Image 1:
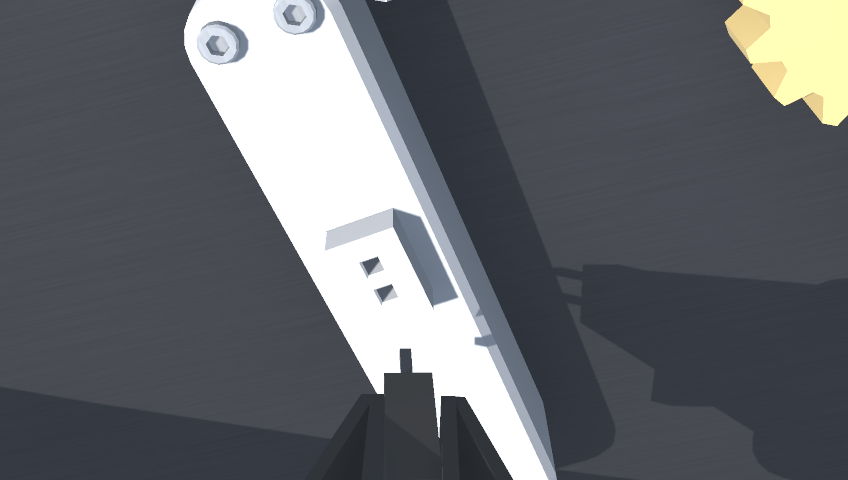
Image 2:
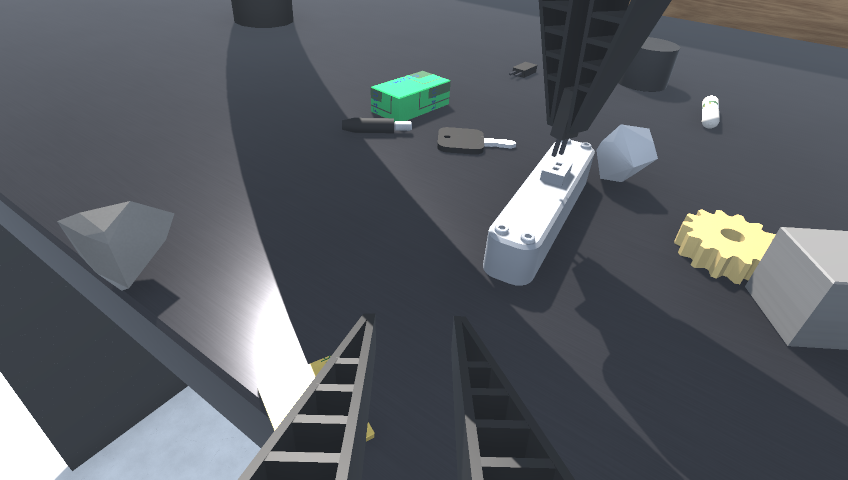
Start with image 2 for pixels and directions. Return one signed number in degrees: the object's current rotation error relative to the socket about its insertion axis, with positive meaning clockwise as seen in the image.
23

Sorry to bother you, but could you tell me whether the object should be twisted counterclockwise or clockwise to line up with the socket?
Counterclockwise

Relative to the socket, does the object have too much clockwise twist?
Yes.

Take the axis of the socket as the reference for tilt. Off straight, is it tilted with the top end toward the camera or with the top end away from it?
Top away

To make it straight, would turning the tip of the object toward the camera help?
No

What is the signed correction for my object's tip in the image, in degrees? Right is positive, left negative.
4°

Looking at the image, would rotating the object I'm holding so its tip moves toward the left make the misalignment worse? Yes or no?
Yes

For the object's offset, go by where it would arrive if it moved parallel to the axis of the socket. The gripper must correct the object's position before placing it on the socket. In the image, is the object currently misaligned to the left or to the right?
To the left

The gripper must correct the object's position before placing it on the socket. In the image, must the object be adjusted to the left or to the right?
To the right

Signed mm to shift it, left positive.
-1.3 mm

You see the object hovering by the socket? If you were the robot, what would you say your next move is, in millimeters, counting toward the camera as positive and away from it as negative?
-8.5 mm

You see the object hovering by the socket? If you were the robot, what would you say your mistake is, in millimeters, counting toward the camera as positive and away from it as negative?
+8.5 mm
